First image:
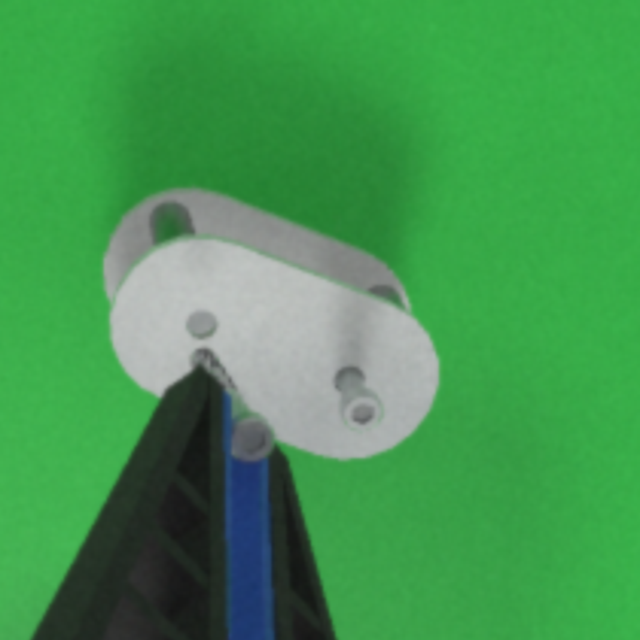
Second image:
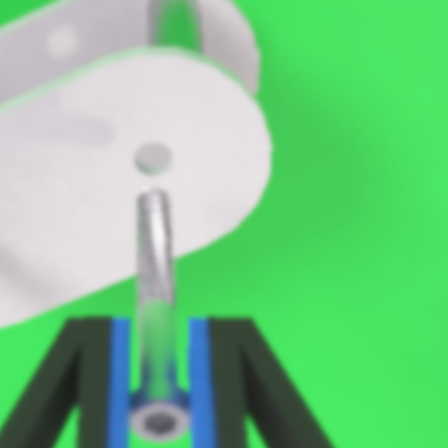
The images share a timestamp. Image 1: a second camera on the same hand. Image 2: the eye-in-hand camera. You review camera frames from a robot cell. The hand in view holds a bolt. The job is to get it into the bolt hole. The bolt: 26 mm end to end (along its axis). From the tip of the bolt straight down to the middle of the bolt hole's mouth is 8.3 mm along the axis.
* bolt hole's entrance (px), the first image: (201,324)
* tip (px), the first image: (202,359)
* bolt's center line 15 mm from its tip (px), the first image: (230,405)
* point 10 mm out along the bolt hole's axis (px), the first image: (210,360)
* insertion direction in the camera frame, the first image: [-0.13, -0.42, 0.90]
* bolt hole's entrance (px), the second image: (153,159)
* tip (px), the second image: (153,199)
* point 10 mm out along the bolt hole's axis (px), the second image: (154,220)
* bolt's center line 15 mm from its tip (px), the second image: (157,323)
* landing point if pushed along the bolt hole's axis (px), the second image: (152,150)
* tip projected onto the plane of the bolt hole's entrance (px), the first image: (196,330)
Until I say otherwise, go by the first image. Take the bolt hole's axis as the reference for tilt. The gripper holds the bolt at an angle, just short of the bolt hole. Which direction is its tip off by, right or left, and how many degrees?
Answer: Left, 6 degrees
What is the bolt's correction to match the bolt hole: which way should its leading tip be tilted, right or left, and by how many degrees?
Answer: Right, 6 degrees
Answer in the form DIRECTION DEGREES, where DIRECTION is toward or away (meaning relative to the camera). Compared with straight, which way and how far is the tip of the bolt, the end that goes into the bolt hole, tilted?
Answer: away 4
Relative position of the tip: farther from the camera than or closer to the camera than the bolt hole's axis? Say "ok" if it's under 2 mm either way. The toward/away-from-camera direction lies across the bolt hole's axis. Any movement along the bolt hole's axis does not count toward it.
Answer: ok
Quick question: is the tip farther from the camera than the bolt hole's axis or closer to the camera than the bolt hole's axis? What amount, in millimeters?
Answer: 0.5 mm farther
